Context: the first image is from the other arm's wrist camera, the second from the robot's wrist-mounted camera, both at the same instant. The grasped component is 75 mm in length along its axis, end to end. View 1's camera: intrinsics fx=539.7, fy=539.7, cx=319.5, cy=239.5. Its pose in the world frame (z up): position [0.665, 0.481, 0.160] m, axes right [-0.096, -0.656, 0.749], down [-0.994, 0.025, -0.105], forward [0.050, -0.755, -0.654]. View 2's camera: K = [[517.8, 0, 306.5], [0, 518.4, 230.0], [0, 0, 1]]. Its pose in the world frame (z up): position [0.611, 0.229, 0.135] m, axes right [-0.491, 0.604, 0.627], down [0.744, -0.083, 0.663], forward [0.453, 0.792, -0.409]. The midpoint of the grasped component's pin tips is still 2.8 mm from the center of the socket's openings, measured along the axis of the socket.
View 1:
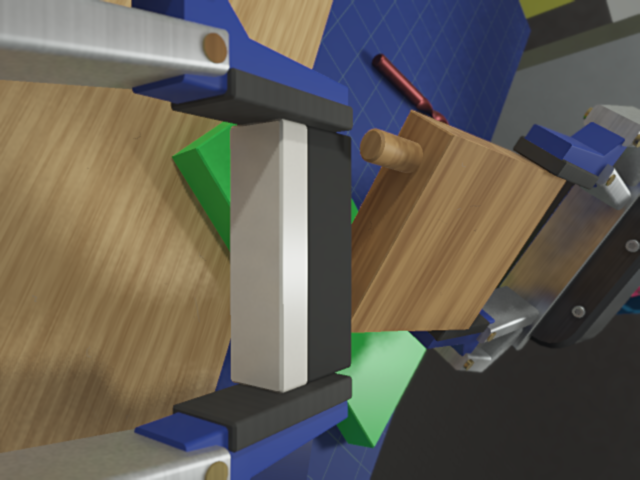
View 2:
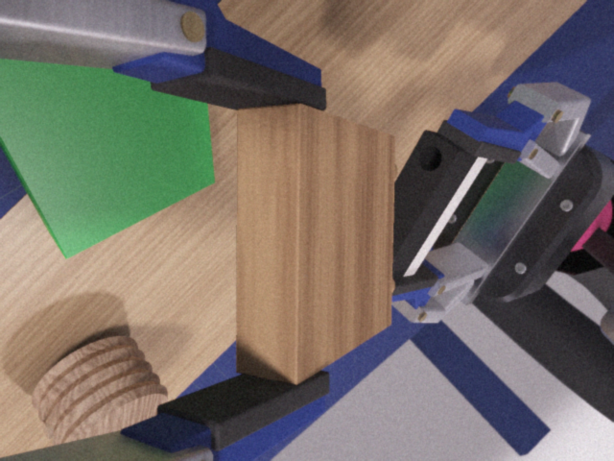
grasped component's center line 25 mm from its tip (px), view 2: (357, 232)
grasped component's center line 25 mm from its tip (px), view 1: (400, 229)
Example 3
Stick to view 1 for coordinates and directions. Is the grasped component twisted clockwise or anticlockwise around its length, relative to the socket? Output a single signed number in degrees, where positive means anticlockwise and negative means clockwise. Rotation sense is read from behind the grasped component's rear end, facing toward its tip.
+32
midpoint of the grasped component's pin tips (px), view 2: (385, 228)
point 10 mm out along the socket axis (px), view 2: (385, 208)
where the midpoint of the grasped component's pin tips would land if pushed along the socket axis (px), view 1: (326, 217)
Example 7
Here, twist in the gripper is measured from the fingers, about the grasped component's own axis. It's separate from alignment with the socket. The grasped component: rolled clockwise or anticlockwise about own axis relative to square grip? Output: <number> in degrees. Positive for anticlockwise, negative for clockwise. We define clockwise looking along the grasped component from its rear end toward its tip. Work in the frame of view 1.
-2
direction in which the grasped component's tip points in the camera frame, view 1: [-0.73, -0.09, -0.67]
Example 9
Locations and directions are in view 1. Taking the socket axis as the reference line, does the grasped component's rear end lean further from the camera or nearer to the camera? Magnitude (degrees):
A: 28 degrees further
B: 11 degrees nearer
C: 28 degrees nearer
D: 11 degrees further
B
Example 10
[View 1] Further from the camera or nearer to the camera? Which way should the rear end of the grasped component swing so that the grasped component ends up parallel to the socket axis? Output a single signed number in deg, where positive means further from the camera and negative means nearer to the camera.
+11
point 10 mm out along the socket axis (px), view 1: (349, 250)
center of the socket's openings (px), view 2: (401, 208)
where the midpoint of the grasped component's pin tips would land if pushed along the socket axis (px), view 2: (390, 228)
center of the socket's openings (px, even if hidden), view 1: (325, 251)
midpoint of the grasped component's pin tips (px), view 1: (333, 217)
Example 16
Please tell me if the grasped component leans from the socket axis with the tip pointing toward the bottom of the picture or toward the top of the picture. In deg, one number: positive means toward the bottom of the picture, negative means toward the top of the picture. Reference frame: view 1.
-6
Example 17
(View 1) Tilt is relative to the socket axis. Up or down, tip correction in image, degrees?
Down 6°
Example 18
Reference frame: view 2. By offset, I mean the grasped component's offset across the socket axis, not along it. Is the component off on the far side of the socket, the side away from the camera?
Yes
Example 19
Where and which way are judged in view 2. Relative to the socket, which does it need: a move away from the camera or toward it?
toward
